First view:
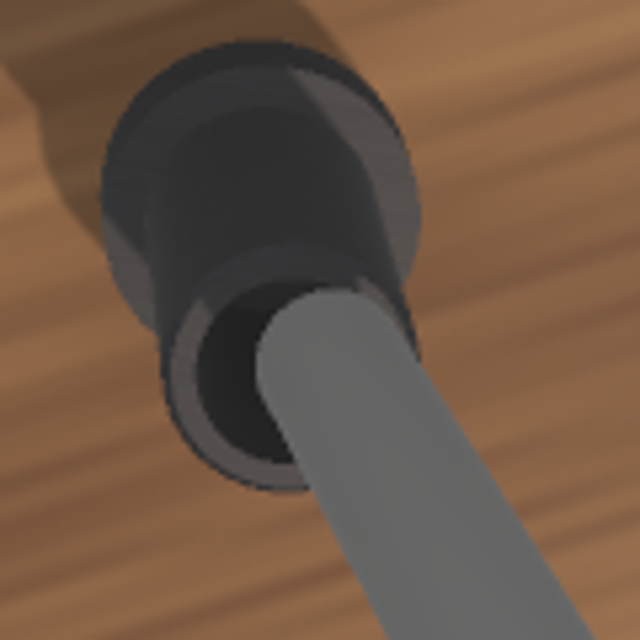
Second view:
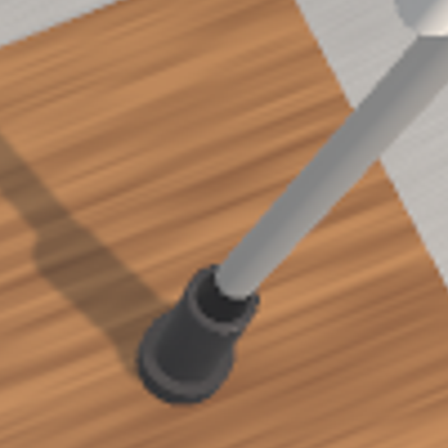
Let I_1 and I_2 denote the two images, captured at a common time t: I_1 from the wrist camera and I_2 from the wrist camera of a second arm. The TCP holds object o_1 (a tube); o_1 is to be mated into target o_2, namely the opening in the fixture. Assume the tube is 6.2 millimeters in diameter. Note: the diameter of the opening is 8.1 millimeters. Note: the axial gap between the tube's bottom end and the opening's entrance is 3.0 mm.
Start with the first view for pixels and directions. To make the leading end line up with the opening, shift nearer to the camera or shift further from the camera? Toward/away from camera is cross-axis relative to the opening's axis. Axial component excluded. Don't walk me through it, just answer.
further
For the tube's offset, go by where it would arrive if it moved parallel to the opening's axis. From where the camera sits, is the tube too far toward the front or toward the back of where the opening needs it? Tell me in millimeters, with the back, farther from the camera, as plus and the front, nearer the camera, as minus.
-1.1 mm
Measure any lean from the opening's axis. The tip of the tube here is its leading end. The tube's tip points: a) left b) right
a
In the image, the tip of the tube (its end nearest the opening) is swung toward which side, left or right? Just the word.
left
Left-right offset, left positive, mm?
-1.6 mm
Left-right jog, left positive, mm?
1.6 mm
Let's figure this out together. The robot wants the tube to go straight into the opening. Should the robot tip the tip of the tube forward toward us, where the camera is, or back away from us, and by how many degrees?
Back away from us, 2 degrees.
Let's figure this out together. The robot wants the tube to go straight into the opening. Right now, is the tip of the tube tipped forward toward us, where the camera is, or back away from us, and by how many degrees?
Forward toward us, 2 degrees.
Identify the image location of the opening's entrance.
(291, 372)
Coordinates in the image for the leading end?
(329, 362)
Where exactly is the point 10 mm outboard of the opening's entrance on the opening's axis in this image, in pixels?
(308, 457)
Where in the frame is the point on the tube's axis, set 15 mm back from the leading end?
(406, 496)
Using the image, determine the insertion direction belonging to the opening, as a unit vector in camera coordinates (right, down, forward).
[-0.04, -0.14, 0.99]
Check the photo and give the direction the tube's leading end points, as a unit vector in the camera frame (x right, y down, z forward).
[-0.16, -0.15, 0.98]
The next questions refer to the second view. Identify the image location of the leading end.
(236, 278)
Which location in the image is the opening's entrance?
(222, 297)
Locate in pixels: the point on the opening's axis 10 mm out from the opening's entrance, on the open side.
(241, 267)
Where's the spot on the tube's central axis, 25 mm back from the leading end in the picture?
(309, 197)
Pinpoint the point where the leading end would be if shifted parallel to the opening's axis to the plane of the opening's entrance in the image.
(230, 287)
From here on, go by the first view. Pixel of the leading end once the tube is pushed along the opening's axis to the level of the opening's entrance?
(324, 338)
